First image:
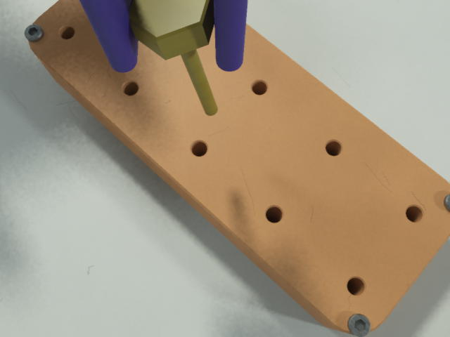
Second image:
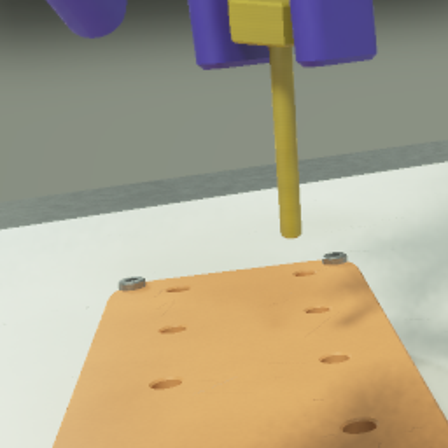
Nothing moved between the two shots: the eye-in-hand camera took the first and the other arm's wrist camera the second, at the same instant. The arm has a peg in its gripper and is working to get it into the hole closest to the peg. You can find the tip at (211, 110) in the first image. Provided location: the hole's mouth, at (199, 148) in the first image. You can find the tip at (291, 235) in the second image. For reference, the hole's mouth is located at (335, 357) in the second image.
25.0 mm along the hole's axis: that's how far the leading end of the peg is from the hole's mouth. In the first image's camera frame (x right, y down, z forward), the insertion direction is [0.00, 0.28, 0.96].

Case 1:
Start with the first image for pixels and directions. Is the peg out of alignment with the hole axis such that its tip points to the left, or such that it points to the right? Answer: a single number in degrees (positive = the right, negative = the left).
8.9
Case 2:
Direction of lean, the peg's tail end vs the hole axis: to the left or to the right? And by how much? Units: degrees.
8.9 degrees left
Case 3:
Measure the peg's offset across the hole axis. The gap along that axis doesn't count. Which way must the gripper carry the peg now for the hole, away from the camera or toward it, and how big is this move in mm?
Toward the camera, 2.7 mm.
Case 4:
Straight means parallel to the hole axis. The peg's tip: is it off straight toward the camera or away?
Toward, by 6.8°.
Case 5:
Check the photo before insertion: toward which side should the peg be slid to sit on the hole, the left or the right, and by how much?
The left, 5.2 mm
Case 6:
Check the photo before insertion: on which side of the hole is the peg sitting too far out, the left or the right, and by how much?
The right, 5.2 mm
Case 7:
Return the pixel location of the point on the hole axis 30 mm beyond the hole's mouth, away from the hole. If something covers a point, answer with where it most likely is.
(193, 113)
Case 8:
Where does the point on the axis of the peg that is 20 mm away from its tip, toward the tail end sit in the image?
(196, 71)
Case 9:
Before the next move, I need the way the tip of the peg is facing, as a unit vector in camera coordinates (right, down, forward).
[0.16, 0.37, 0.91]
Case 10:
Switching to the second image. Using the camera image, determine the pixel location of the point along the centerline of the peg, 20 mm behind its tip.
(285, 134)
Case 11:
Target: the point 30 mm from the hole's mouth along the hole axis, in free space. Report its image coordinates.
(319, 207)
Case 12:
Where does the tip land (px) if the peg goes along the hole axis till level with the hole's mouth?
(305, 359)
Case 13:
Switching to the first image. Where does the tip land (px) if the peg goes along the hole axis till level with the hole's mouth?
(213, 139)
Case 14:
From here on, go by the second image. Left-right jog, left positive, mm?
-5.7 mm
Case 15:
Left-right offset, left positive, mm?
5.7 mm
